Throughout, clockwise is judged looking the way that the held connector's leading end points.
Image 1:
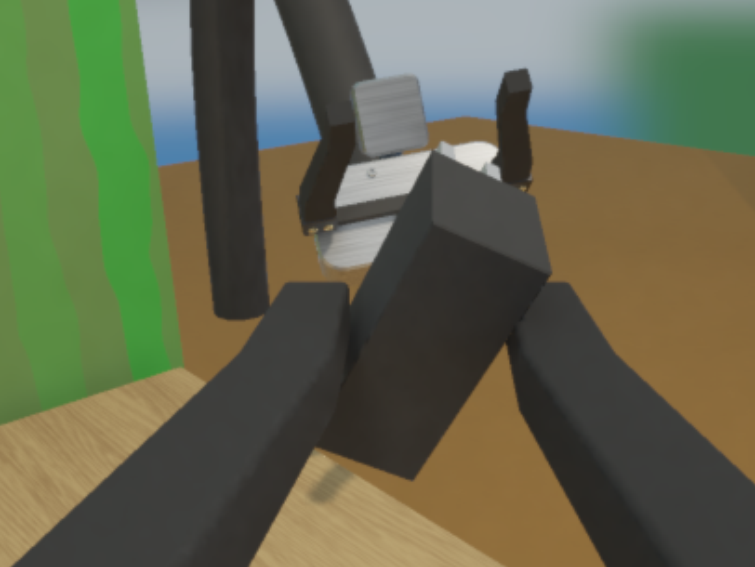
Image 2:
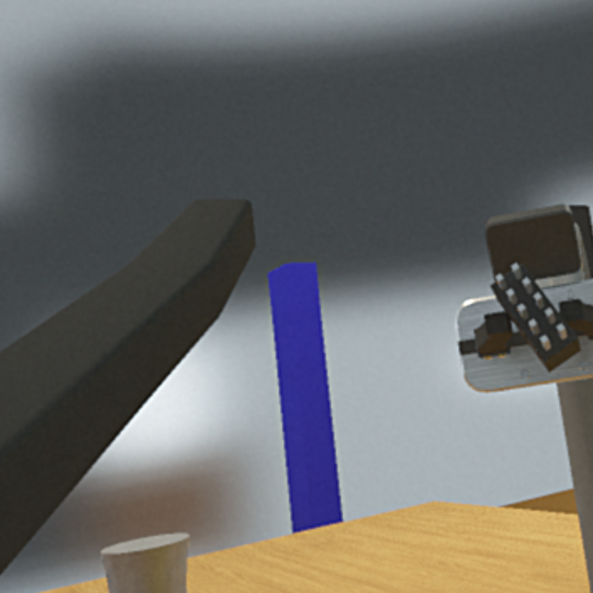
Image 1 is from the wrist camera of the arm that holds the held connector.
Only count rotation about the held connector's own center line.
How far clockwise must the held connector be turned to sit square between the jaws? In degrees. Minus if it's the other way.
-26
